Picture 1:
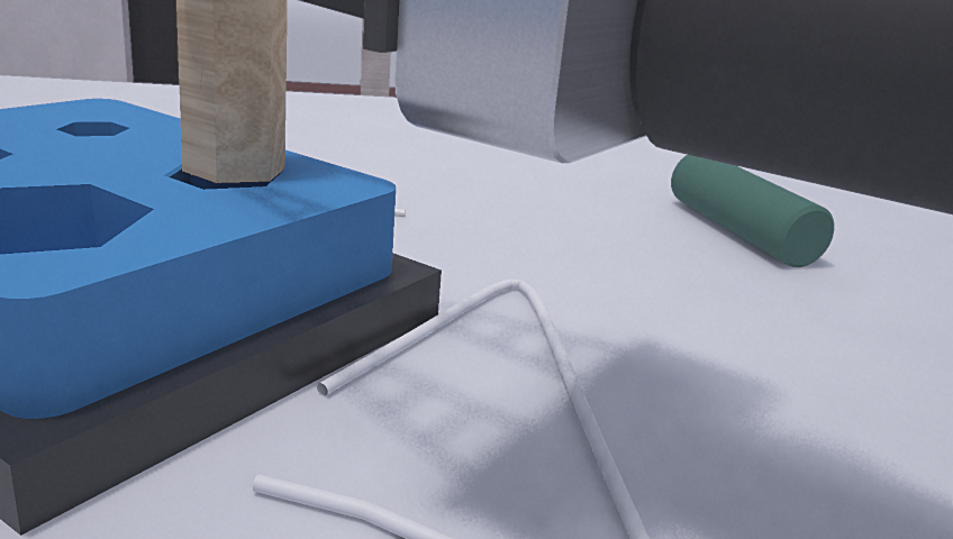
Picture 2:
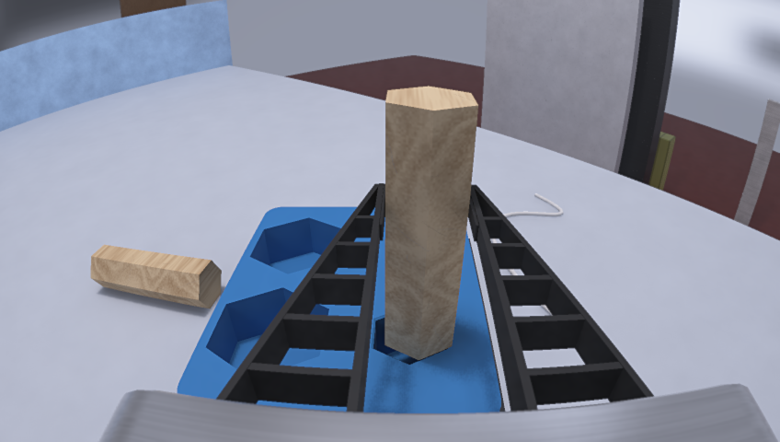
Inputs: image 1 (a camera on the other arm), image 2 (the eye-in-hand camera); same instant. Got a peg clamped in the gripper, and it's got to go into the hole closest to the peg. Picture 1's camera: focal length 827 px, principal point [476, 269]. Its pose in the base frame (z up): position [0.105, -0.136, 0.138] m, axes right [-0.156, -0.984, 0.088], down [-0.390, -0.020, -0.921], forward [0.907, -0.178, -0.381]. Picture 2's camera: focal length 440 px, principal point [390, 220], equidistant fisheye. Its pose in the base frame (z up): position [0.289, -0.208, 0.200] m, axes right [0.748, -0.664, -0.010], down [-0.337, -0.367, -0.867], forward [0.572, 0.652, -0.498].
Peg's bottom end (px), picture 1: [234, 169]
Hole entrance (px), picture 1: [225, 172]
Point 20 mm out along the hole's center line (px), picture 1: [224, 116]
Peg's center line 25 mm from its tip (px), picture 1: [234, 99]
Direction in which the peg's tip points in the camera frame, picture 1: [-0.10, 0.92, 0.37]
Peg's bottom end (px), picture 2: [418, 332]
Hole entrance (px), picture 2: [409, 333]
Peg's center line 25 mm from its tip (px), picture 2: [420, 292]
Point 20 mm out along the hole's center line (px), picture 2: [410, 301]
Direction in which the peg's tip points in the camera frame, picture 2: [-0.01, 0.87, 0.50]
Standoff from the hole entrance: 0.04 cm
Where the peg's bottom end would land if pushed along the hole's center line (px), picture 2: [418, 333]
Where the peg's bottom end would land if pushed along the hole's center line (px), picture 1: [234, 170]
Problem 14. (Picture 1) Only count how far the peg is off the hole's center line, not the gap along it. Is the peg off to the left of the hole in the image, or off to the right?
It's off to the right.
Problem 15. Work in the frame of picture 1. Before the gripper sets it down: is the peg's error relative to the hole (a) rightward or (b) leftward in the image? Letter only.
a
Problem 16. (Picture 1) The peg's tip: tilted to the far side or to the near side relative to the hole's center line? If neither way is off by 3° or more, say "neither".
neither
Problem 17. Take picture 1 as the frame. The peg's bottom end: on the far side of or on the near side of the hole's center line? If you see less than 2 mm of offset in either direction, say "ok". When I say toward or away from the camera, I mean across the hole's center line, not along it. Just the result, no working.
Far side
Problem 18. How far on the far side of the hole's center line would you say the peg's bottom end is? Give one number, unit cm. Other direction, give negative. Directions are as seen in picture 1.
0.27
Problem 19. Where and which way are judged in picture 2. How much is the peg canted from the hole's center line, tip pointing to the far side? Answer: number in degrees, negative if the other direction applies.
0
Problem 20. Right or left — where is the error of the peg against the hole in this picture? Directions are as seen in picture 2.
Right
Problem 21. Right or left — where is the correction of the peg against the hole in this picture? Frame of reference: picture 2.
Left
